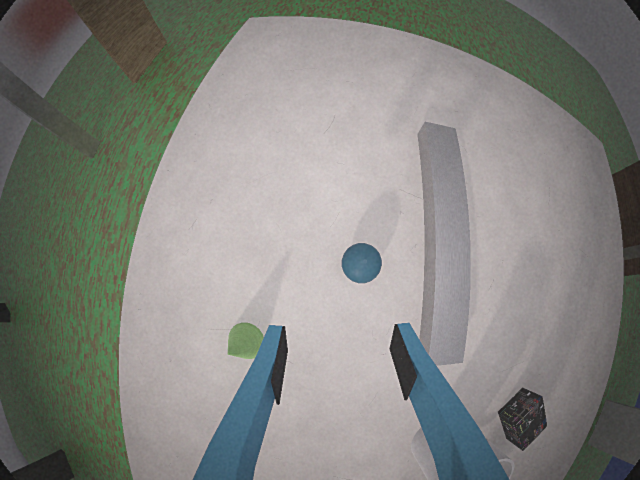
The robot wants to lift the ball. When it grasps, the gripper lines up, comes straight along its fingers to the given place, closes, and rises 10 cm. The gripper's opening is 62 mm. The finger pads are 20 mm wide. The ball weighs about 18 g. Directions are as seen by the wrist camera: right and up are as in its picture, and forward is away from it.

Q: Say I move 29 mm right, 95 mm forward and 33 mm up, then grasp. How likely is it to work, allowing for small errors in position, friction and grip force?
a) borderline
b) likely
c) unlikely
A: b

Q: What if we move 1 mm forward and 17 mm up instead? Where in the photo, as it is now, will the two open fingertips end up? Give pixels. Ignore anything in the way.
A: (286, 311) and (393, 309)

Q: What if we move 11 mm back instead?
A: (284, 346) and (397, 344)

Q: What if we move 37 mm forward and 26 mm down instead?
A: (294, 350) and (375, 349)

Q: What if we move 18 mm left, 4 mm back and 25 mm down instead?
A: (259, 375) and (361, 377)
